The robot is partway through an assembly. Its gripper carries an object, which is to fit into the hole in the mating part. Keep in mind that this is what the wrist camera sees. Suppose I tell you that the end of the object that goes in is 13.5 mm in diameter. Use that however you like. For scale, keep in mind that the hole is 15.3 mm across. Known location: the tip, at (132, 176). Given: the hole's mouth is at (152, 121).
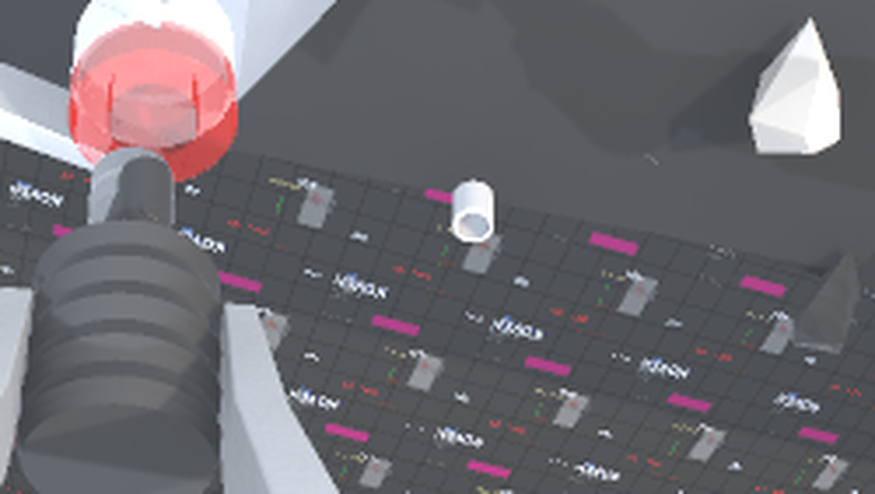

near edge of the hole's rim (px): (154, 84)
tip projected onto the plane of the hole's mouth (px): (133, 157)

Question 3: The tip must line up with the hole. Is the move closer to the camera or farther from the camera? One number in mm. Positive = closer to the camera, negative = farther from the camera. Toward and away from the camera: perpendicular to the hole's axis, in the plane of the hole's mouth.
8

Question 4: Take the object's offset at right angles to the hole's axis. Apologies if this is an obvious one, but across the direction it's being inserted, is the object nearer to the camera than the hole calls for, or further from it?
further
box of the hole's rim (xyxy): [106, 84, 199, 157]

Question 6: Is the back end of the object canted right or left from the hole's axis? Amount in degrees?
0°

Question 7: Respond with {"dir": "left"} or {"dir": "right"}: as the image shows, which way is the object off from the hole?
{"dir": "left"}
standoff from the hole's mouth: 5 mm
